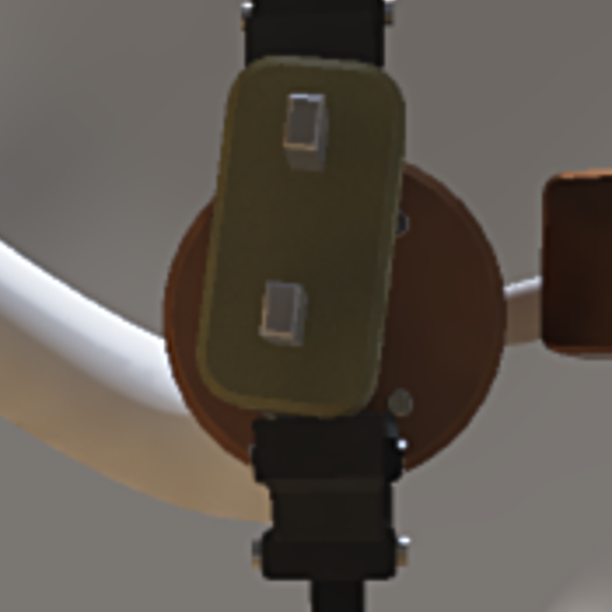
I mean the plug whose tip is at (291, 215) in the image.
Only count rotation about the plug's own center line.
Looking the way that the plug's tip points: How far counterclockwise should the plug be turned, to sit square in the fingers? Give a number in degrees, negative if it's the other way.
-8
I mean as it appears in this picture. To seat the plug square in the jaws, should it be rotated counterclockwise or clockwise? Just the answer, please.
Counterclockwise
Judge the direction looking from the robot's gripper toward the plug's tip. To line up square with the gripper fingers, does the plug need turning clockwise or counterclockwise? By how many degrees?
Clockwise, 8°
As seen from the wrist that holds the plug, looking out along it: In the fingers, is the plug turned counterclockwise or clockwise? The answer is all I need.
Counterclockwise
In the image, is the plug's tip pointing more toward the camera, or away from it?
Toward
